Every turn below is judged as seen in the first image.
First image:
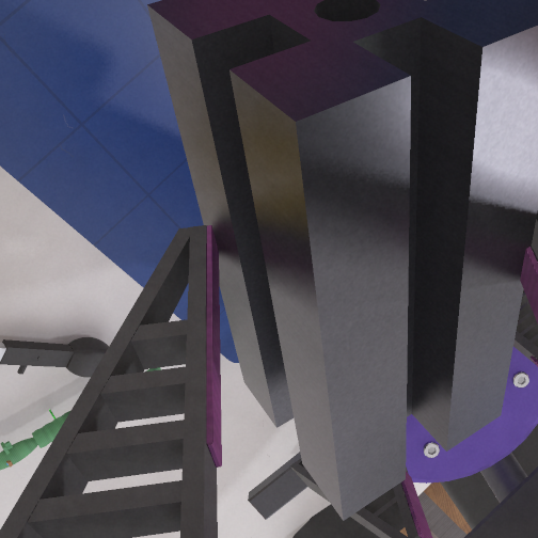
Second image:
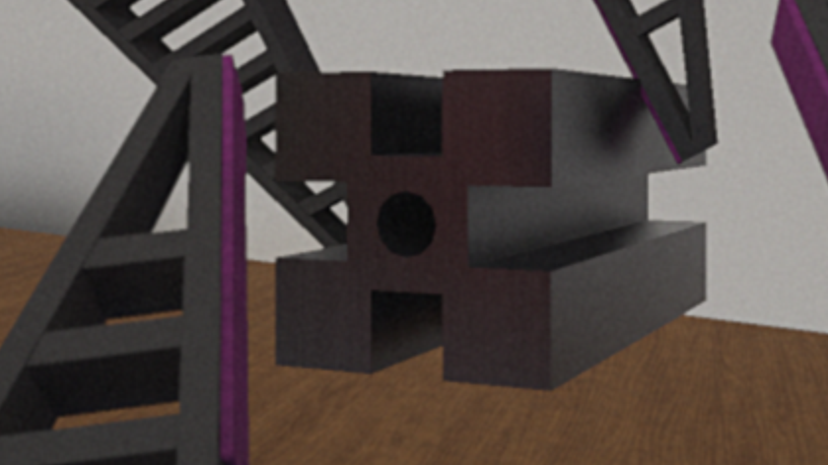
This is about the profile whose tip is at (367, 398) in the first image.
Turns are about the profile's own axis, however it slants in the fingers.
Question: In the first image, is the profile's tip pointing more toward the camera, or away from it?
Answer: away

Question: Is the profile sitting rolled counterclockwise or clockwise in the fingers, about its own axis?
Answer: counterclockwise

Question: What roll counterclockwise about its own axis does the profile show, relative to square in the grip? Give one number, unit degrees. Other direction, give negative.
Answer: 27
